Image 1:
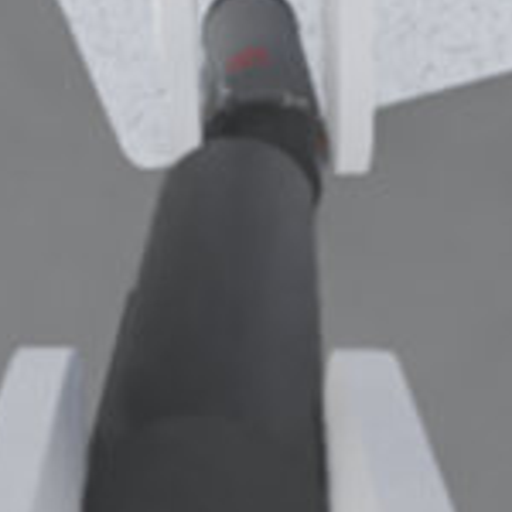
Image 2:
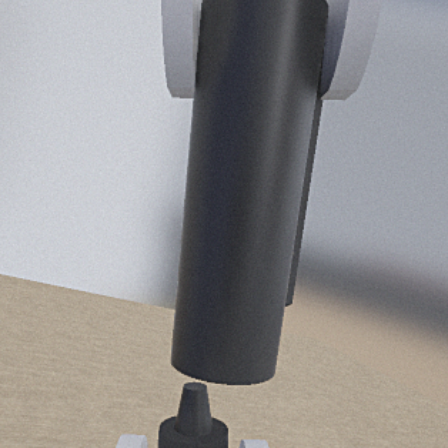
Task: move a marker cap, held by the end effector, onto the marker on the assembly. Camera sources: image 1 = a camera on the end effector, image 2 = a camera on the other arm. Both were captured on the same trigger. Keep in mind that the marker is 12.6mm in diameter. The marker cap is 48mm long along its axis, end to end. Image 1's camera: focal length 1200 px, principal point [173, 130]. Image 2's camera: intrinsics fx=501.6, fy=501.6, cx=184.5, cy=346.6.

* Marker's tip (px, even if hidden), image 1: [274, 216]
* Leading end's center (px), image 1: [235, 210]
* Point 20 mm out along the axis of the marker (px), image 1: [286, 309]
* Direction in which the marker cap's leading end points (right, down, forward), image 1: [0.09, -0.35, 0.93]
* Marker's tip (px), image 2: [195, 386]
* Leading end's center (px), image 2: [222, 367]
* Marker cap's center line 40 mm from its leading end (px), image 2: [256, 75]
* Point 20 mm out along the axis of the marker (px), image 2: [199, 259]
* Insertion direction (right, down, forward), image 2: [-0.03, 0.96, 0.27]
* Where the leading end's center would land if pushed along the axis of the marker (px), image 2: [221, 392]
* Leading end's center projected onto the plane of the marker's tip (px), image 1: [234, 194]
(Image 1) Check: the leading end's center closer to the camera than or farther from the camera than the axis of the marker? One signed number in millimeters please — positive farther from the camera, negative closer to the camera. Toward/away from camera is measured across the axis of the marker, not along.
-2.9
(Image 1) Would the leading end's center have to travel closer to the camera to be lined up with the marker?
No
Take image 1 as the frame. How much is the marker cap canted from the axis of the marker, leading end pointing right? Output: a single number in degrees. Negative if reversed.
+4
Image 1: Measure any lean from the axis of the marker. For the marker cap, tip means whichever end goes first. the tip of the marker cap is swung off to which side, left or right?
right
